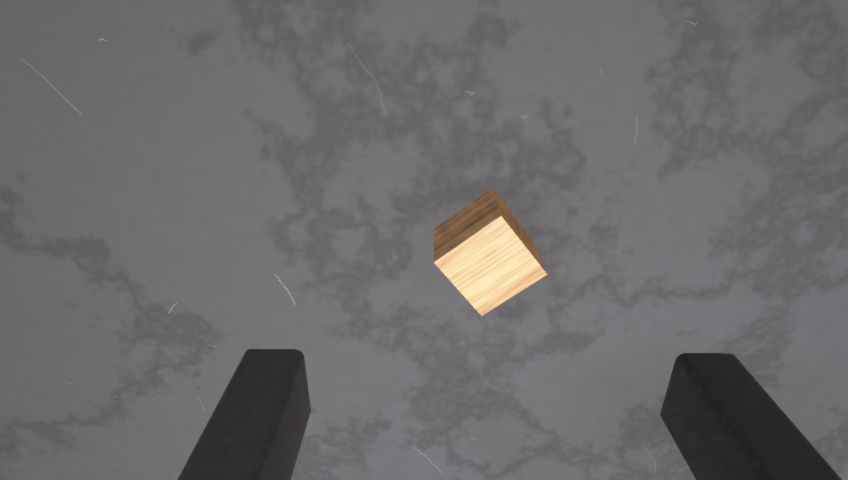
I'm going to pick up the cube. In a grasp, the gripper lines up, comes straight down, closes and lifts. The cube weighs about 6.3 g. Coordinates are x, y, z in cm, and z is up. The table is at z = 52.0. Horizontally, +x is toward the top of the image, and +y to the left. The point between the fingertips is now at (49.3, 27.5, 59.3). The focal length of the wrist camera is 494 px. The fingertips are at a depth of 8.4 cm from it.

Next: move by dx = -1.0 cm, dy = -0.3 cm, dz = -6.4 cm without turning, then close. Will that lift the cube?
Yes
